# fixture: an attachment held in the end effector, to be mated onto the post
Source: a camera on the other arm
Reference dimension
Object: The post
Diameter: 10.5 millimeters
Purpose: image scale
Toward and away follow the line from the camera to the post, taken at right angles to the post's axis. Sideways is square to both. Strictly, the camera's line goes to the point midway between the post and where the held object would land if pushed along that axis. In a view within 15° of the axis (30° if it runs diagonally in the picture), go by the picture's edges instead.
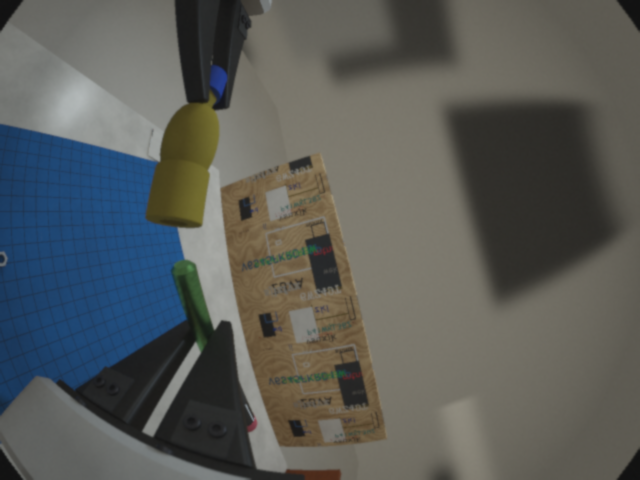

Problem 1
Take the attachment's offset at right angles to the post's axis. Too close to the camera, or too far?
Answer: Too far.
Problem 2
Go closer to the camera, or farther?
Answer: Closer.
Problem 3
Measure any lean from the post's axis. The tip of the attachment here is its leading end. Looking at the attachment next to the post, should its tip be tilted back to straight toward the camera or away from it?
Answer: Its tip should be tilted back away from the camera.
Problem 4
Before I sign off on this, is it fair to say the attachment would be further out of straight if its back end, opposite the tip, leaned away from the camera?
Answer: Yes
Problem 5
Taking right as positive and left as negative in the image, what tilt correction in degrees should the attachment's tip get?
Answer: 19°
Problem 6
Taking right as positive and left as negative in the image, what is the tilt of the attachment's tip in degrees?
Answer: -19°
